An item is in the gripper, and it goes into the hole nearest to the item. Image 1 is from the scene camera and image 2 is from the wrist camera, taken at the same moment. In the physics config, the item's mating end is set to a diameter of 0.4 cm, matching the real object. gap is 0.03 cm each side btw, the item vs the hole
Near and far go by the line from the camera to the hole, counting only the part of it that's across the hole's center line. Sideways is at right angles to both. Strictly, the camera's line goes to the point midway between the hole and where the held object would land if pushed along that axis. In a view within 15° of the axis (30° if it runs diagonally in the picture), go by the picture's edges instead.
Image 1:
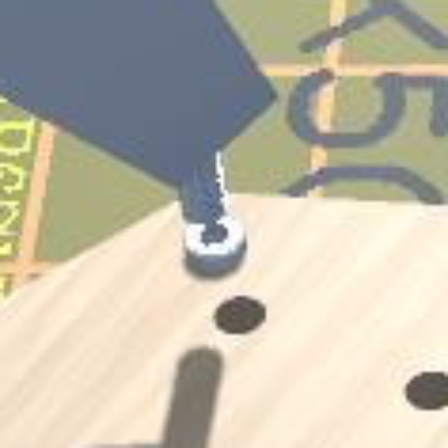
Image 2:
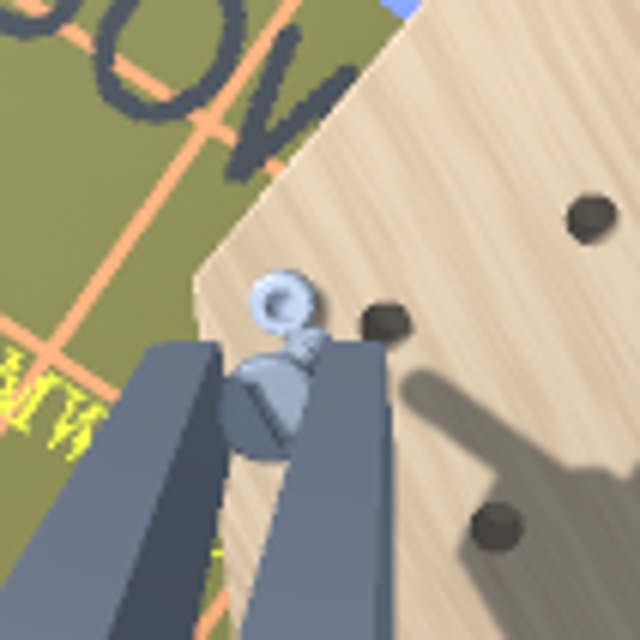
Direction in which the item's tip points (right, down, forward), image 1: [-0.03, 0.69, 0.73]
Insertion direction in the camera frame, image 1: [-0.03, 0.69, 0.73]
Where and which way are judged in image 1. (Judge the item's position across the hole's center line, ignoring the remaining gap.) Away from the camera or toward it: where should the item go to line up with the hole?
Toward it
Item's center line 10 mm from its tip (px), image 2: [288, 383]
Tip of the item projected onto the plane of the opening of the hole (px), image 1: [217, 281]
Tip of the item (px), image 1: [205, 211]
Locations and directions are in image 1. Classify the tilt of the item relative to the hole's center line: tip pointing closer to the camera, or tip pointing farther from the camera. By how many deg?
0°
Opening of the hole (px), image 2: [385, 327]
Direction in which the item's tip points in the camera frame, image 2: [-0.02, -0.07, 1.00]
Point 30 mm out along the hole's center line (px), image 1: [195, 67]
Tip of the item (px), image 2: [311, 349]
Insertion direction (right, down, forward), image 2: [-0.02, -0.07, 1.00]
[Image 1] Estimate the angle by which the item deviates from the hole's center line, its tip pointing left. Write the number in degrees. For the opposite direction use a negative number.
0
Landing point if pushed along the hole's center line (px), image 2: [329, 322]
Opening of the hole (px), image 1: [239, 315]
